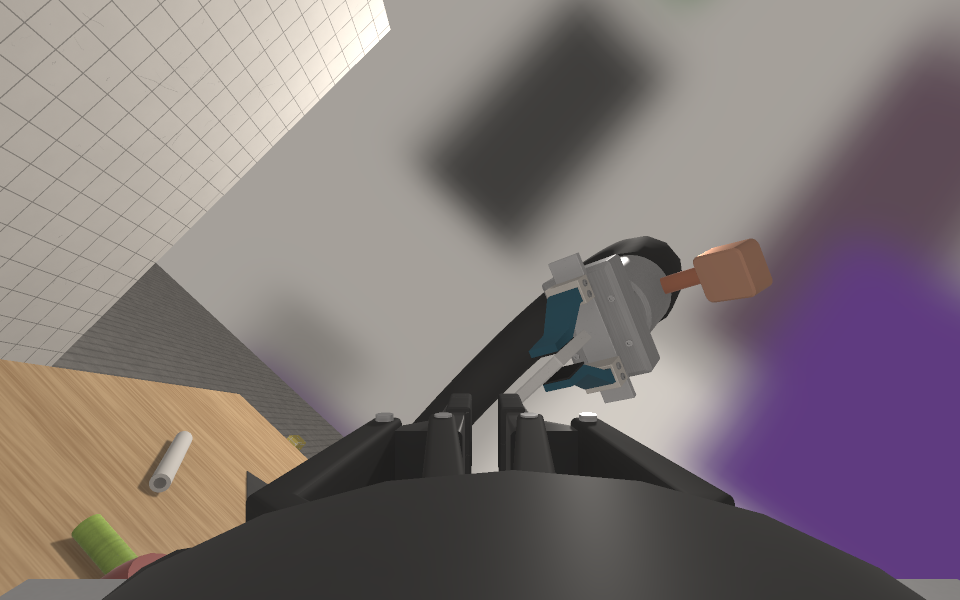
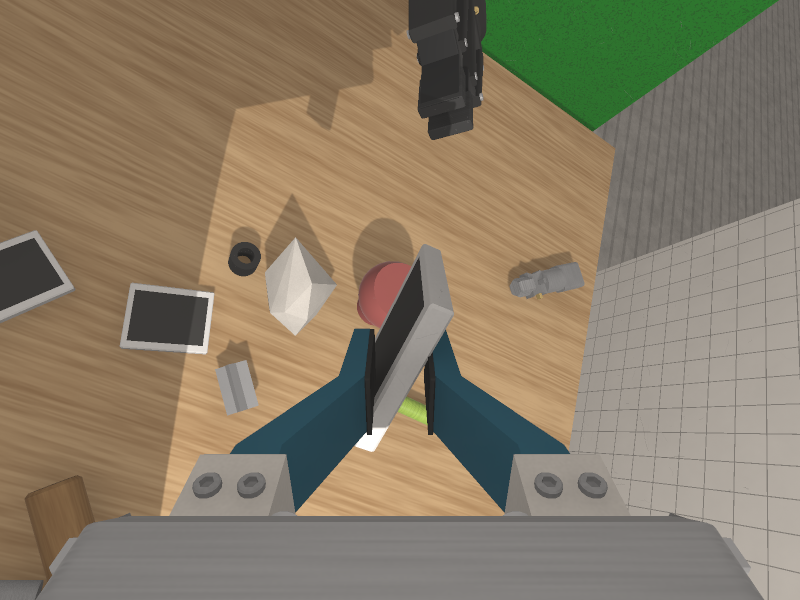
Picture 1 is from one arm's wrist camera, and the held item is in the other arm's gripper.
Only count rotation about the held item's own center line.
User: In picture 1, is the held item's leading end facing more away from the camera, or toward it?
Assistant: Toward

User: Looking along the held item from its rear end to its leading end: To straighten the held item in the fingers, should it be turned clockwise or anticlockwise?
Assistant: Anticlockwise
